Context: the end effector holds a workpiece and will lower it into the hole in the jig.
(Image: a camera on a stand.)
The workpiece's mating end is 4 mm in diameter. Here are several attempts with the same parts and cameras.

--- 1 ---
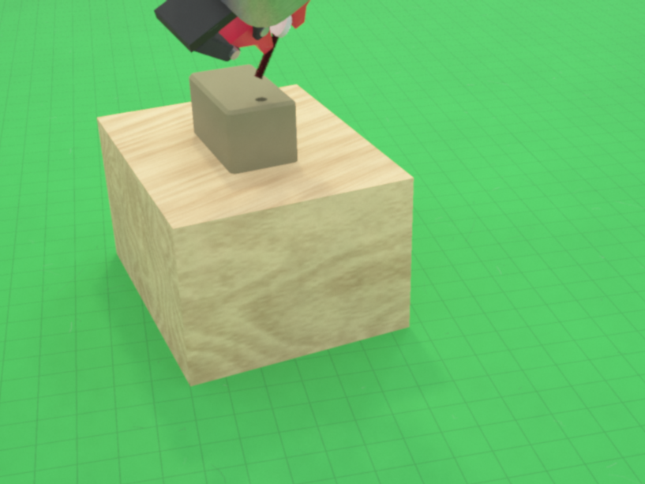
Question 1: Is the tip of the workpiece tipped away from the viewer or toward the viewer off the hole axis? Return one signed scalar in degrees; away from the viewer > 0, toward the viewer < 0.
-12.9
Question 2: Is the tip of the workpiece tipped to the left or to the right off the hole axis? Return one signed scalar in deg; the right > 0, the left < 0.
-26.2
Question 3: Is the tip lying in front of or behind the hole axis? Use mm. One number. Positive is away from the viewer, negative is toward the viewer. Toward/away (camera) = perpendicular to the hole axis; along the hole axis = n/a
1.6
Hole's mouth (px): [261, 99]
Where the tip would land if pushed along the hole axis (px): [259, 97]
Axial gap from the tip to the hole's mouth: 8.8 mm

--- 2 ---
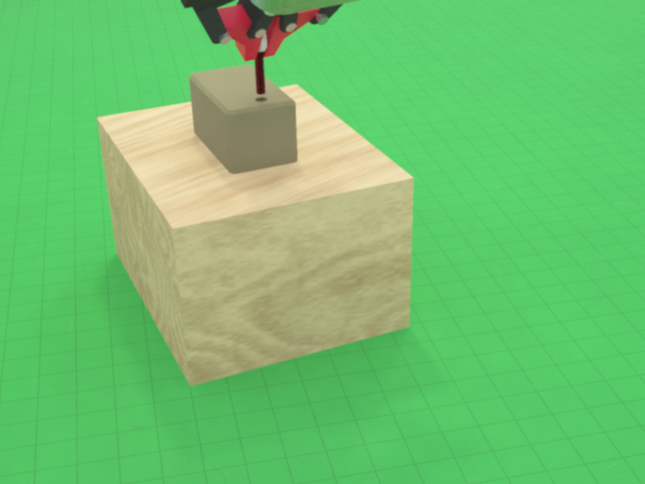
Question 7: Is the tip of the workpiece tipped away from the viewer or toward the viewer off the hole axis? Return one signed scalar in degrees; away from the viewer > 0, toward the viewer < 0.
0.0
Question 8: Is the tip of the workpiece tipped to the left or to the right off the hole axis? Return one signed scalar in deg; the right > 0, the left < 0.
0.0
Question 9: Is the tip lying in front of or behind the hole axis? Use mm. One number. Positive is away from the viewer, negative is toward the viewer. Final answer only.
0.0
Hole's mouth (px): [261, 99]
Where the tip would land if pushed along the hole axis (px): [261, 99]
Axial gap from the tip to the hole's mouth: 2.6 mm

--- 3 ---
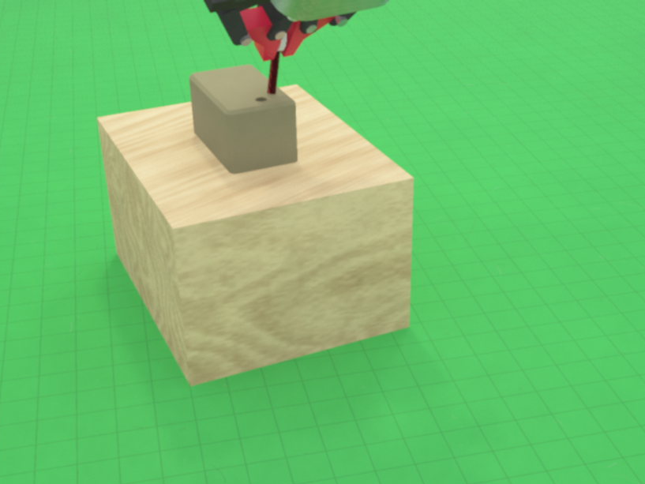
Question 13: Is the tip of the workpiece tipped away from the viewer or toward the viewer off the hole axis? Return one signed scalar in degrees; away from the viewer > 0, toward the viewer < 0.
-5.5
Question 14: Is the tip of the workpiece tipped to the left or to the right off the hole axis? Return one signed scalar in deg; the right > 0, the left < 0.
-8.8
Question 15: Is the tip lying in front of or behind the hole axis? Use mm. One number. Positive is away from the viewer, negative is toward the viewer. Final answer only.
5.3
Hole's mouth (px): [261, 99]
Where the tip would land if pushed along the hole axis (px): [271, 94]
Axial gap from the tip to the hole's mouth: 0.5 mm

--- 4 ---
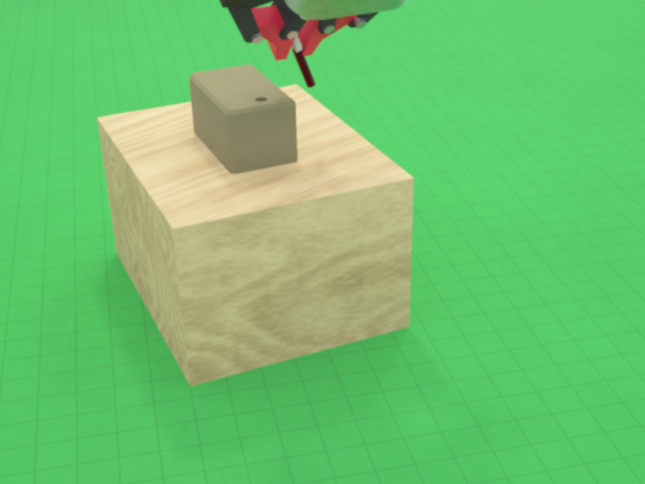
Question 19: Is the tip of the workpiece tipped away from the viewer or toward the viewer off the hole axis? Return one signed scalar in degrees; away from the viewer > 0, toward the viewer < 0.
10.0
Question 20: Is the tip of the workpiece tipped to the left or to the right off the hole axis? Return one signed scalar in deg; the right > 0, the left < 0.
18.5
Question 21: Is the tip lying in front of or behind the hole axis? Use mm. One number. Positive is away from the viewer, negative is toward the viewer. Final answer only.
12.6
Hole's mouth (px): [261, 99]
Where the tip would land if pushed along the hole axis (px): [311, 87]
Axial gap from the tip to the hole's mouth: 0.8 mm

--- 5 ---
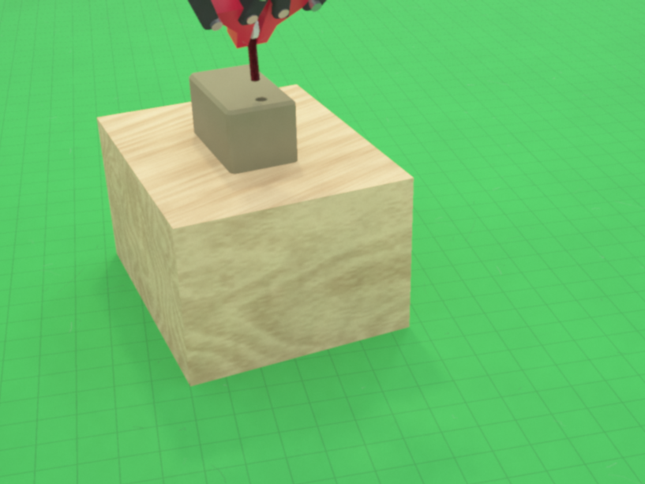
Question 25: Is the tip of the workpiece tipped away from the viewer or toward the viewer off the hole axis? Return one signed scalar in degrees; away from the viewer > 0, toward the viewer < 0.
1.4
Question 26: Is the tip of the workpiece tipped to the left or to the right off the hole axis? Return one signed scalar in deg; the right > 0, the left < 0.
2.0
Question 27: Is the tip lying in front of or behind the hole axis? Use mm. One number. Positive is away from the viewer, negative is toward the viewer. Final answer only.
-0.4
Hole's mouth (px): [261, 99]
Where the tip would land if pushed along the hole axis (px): [256, 99]
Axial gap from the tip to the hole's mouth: 8.5 mm
